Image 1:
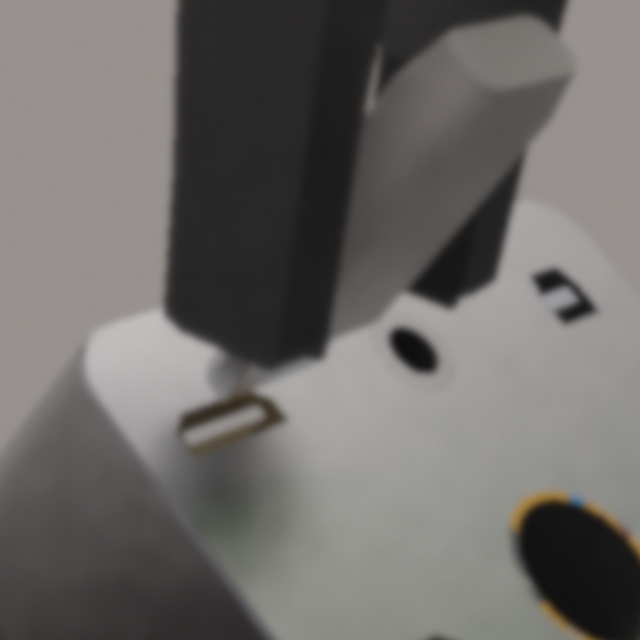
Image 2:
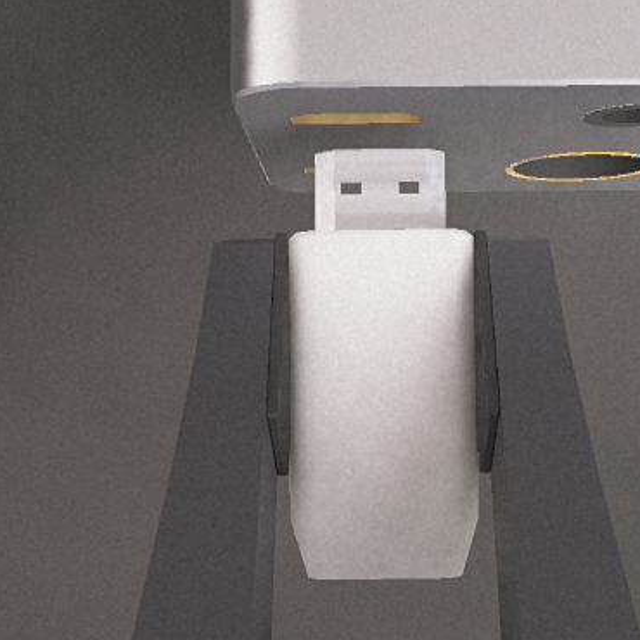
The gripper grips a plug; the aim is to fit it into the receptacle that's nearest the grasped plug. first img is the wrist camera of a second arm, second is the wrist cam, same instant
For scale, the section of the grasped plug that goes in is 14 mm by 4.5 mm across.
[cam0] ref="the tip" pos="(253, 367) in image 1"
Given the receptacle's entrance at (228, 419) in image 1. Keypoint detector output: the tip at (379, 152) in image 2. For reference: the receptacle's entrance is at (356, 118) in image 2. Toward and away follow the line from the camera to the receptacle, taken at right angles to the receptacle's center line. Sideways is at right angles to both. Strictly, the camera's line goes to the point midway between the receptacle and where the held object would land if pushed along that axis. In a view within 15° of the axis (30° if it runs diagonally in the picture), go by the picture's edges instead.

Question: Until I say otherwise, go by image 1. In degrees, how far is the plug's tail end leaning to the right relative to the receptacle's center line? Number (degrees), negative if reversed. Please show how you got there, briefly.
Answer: Tip at (253, 367)
30 mm back along its center line: (420, 165)
If it were straight, that would be at (420, 165)
The difference has a component of 0.0 px to the left
At about 10.99 px/mm, that's 0.0 / 10.99 = 0.0 mm
Its tail end leans asin(0.0 / 30) = 0° that way
Answer: 0

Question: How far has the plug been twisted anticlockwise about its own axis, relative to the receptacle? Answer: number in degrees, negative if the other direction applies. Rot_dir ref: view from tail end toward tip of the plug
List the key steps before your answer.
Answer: Across its tip, its midline runs from (239, 350) to (267, 385)
Matched to the receptacle, that would run from (240, 350) to (267, 385)
So it's rolled about 1° anticlockwise
Answer: 1

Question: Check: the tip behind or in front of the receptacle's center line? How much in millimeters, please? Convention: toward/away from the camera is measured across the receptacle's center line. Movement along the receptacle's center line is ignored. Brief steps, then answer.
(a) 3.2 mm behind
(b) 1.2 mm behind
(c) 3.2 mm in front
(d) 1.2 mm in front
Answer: Image 1: tip at (253, 367), receptacle at (228, 419)
Image 2: tip at (379, 152), receptacle at (356, 118)
Let g be the gap along the axis, d the offset away from image 1's camera, and s the offset to the right in image 1
s ≈ -1.4 mm
In image 1 it looks 5.4 mm out along the axis: 0.77 g + 0.64 d = 5.4
In image 2 it looks 2.5 mm across the axis (right is positive): 0.94 d + 0.35 s = 2.5
Solving: g = 4.4 mm, d = 3.2 mm
Answer: a

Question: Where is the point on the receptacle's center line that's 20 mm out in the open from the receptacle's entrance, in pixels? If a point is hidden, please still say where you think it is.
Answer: (336, 290)

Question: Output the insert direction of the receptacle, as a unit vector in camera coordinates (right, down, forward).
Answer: [-0.57, 0.65, 0.50]

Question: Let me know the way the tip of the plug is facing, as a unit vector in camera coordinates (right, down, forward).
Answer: [-0.57, 0.65, 0.50]

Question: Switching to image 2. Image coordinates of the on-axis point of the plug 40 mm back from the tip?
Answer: (384, 524)

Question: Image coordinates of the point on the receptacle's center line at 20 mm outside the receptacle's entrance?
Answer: (358, 298)

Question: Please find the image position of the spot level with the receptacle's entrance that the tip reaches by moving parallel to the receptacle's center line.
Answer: (379, 113)

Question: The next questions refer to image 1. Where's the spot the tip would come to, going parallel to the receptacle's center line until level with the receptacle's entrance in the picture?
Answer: (231, 394)
